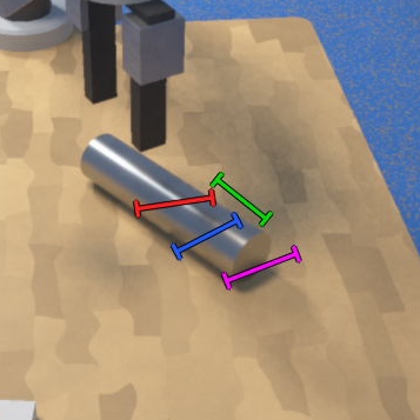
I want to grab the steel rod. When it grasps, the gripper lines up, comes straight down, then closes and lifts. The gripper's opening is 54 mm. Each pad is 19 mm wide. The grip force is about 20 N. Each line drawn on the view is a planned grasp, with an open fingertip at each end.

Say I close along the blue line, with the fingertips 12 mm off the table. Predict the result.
It swings in the fingers, since they grip too far from its center of mass.
